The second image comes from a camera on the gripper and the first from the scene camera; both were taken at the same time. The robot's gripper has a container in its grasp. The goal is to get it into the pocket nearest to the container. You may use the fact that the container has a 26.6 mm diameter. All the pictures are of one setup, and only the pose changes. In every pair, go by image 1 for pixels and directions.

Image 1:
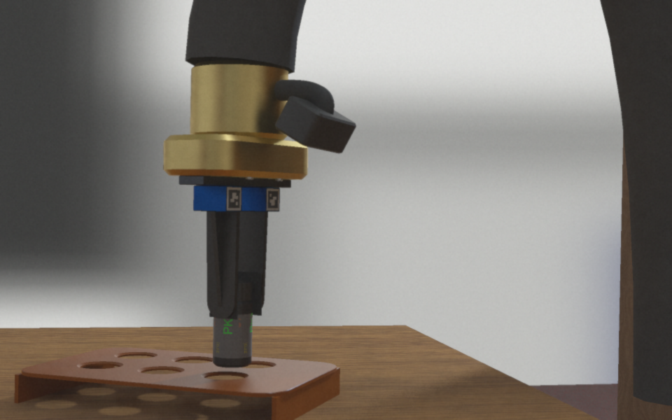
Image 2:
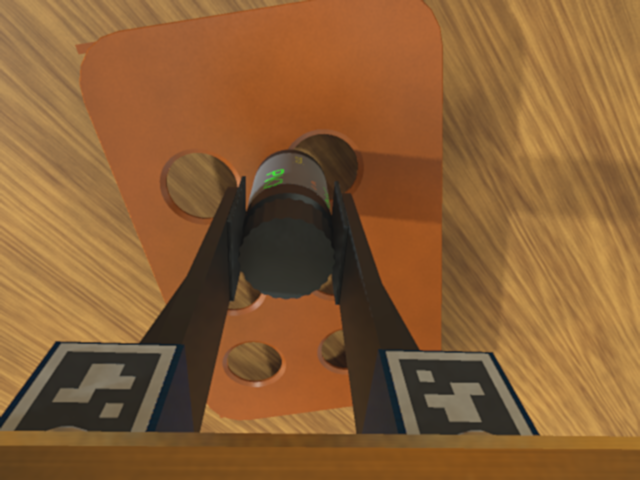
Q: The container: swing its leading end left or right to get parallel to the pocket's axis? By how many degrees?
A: 0 degrees

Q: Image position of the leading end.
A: (232, 365)

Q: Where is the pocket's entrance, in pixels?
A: (224, 375)

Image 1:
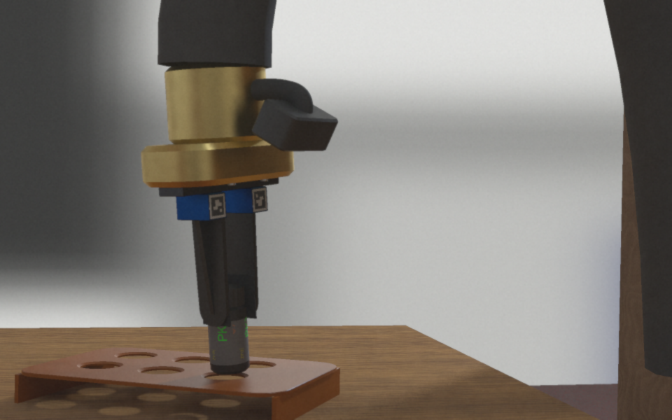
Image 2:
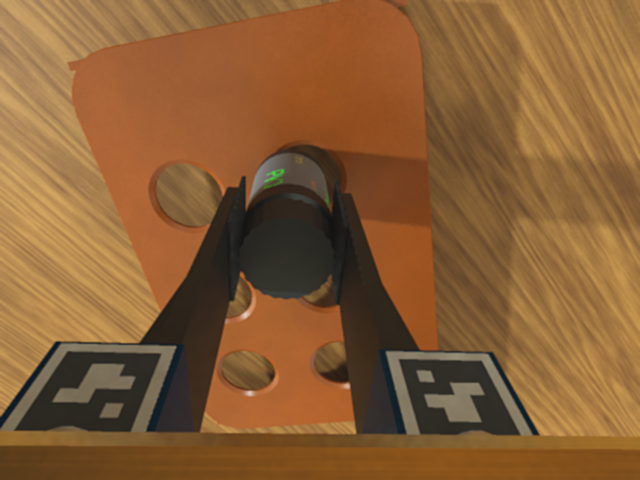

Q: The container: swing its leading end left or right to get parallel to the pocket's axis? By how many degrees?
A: left, 4 degrees

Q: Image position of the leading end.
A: (230, 370)

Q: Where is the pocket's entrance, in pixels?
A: (224, 375)
